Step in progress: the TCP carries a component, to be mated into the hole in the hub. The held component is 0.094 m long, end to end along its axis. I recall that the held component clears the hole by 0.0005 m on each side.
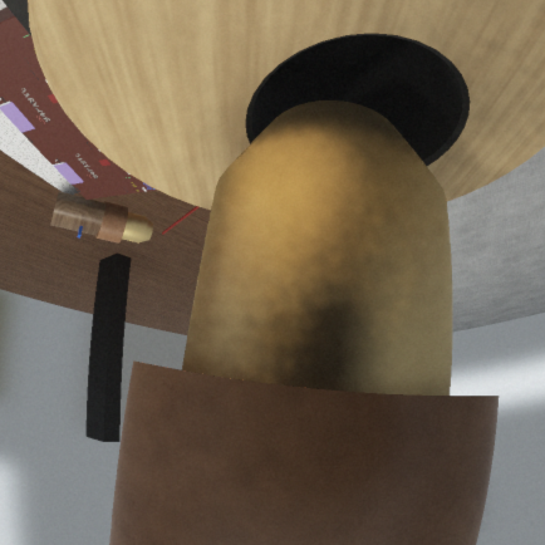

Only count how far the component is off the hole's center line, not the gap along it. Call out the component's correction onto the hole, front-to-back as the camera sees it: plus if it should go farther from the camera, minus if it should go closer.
-0.8 mm
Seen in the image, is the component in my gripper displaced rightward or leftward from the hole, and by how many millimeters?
Leftward, 4.0 mm
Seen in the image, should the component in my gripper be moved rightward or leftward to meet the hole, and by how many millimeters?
Rightward, 4.0 mm
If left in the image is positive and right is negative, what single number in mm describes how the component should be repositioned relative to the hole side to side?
-4.0 mm
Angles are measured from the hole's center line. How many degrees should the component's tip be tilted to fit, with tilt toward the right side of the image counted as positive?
-8°
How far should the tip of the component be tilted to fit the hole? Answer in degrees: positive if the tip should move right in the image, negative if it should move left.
-8°
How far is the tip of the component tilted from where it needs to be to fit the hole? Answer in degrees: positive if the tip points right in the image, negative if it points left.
+8°
